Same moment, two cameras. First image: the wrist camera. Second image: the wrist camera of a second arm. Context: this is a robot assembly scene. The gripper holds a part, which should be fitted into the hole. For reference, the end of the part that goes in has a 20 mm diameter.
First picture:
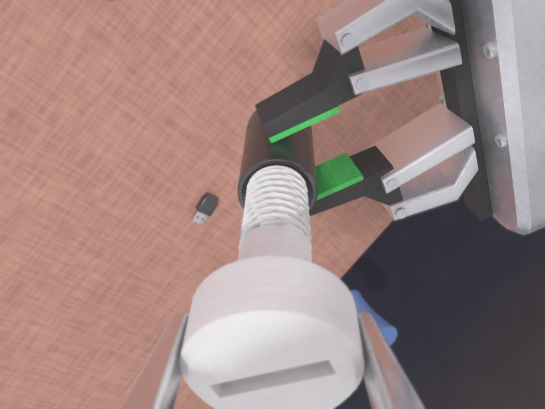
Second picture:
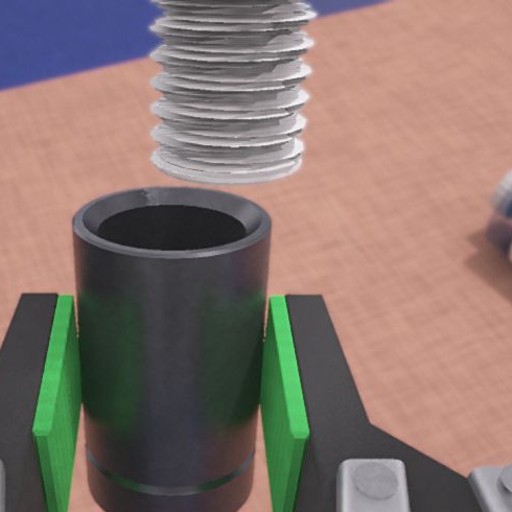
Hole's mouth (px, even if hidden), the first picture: x=277, y=194
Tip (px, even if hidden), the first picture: x=277, y=190
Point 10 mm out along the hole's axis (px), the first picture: x=276, y=212
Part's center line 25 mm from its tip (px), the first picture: x=275, y=241
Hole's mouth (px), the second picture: x=171, y=216
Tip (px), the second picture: x=225, y=164
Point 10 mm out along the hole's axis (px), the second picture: x=172, y=144
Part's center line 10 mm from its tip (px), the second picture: x=229, y=85
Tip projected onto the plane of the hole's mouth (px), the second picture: x=223, y=223
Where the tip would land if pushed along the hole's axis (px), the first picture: x=277, y=176

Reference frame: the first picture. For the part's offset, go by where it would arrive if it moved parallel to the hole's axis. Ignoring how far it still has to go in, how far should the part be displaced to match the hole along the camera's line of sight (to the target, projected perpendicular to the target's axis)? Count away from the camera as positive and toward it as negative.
+7.6 mm

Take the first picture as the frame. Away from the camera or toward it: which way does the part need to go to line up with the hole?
away

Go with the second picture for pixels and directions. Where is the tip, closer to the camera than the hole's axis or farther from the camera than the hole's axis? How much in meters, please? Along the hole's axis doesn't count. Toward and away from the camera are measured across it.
0.0026 m closer

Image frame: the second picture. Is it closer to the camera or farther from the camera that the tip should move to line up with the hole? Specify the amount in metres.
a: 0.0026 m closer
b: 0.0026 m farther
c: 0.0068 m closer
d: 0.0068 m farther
b
